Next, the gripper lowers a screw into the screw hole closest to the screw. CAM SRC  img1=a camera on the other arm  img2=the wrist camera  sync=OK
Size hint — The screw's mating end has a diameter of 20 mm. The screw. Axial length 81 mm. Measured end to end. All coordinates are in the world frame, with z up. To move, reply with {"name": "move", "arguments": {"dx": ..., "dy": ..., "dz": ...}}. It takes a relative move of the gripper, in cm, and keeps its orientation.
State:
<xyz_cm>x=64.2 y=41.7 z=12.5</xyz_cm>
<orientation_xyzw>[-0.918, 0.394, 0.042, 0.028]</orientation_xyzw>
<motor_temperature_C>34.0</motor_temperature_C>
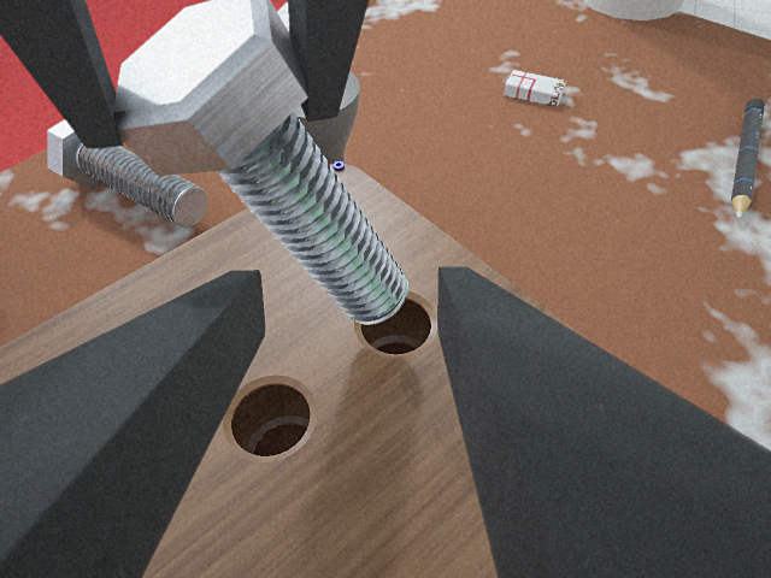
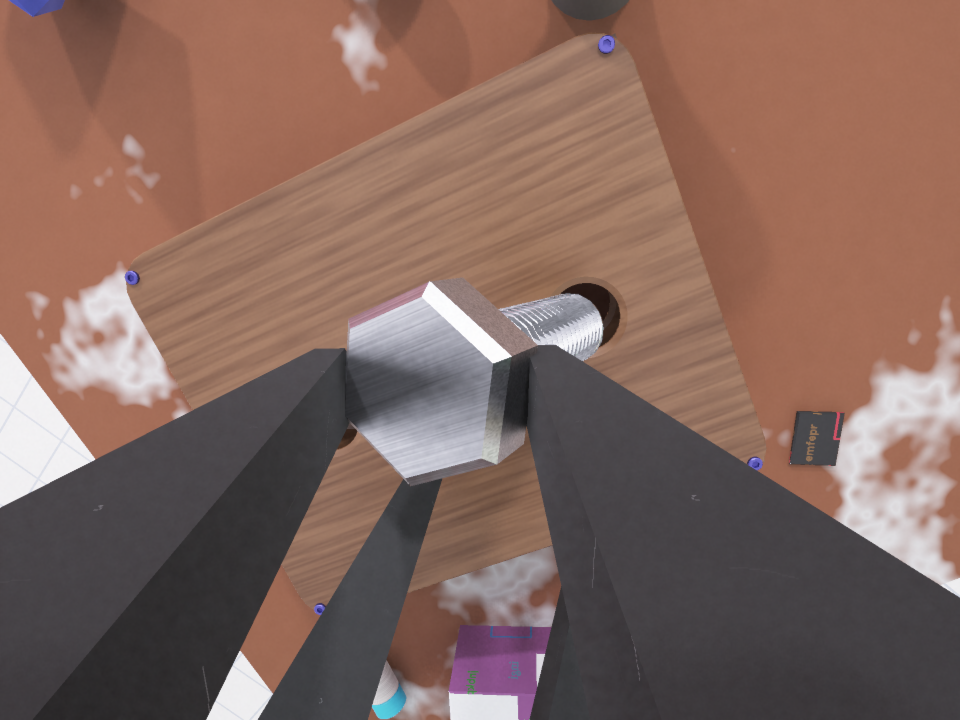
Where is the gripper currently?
x=64.2 y=41.7 z=12.5
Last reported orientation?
[-0.918, 0.394, 0.042, 0.028]
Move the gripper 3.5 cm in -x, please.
{"name": "move", "arguments": {"dx": -3.5, "dy": 0.0, "dz": 0.0}}
